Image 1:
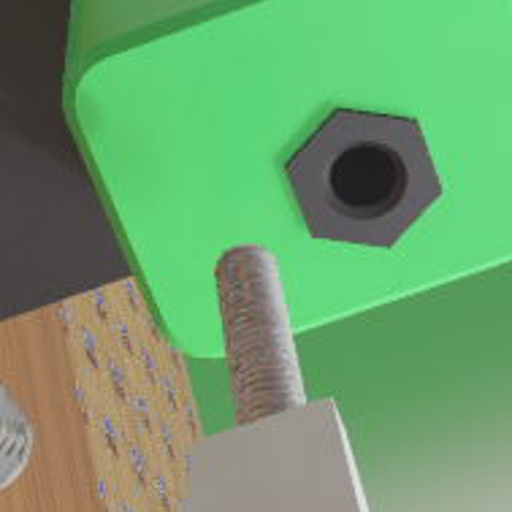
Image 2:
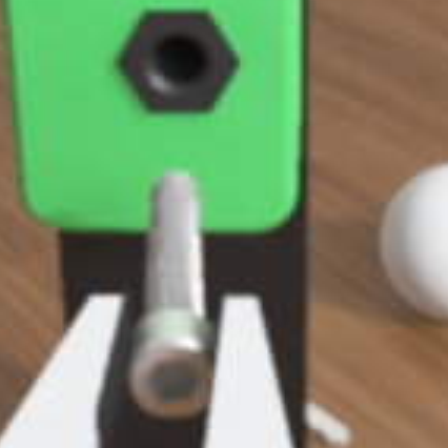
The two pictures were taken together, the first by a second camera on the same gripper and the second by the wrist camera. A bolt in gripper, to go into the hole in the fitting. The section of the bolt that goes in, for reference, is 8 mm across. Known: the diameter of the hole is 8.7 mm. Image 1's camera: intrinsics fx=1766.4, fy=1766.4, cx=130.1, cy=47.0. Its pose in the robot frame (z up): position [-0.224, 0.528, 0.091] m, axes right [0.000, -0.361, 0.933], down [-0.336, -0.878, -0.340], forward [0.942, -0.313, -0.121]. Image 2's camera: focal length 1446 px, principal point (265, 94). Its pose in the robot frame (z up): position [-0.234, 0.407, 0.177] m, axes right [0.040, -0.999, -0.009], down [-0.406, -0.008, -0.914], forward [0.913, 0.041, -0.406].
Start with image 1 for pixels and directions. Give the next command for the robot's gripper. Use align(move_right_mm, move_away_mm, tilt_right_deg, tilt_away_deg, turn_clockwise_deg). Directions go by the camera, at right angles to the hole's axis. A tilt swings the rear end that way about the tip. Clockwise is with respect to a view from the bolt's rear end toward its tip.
align(16.8, -2.5, -1, -5, 0)

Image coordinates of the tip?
(245, 268)

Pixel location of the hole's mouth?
(364, 180)

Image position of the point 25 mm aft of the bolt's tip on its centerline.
(266, 389)

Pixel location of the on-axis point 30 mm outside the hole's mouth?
(397, 289)

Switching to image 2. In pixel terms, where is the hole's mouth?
(177, 64)

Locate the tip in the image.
(174, 192)

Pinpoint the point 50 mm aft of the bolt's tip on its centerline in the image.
(173, 373)

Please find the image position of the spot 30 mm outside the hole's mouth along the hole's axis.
(158, 144)

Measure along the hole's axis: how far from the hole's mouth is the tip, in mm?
12.5 mm

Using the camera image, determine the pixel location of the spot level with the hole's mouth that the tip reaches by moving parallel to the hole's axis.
(182, 157)

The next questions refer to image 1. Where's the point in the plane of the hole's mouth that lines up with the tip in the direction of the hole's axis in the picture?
(239, 225)
